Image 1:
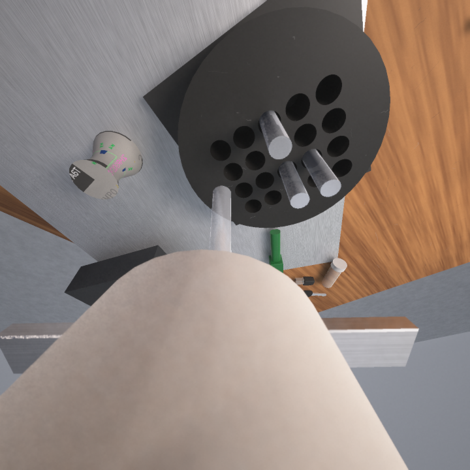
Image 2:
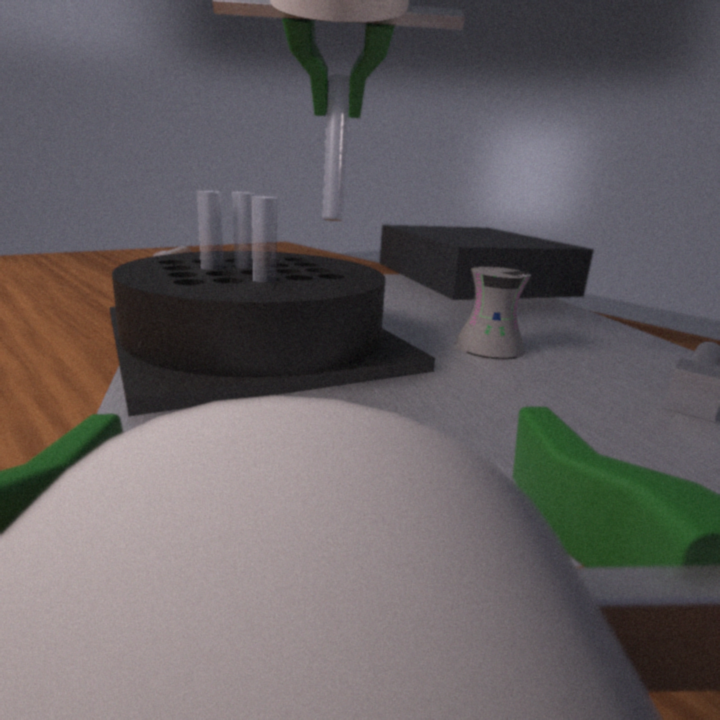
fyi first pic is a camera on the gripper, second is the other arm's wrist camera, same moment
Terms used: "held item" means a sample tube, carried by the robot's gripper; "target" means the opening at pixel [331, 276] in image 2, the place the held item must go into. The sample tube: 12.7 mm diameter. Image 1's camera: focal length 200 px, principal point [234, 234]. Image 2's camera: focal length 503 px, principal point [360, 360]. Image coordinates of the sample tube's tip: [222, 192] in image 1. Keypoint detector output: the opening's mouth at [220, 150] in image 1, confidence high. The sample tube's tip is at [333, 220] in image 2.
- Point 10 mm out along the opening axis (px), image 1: [220, 156]
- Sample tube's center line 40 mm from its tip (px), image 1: [220, 237]
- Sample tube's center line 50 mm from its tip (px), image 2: [337, 130]
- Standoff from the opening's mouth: 30 mm
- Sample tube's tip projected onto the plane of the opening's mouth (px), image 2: [331, 271]
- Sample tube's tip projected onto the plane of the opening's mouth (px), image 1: [223, 171]

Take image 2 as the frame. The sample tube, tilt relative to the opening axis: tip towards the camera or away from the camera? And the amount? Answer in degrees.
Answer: Towards, 9.6°

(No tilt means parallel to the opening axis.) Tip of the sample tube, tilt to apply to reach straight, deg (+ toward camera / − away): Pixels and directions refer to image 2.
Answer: -9.6°

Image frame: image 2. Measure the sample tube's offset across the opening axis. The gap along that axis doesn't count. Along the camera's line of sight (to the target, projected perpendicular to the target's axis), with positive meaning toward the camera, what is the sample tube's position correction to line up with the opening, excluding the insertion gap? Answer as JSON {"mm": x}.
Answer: {"mm": 17}

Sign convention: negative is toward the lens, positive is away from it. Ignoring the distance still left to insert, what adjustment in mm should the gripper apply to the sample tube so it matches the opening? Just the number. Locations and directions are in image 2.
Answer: -17

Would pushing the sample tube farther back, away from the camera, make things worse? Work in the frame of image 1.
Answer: Yes

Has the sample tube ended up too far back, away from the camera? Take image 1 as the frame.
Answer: Yes
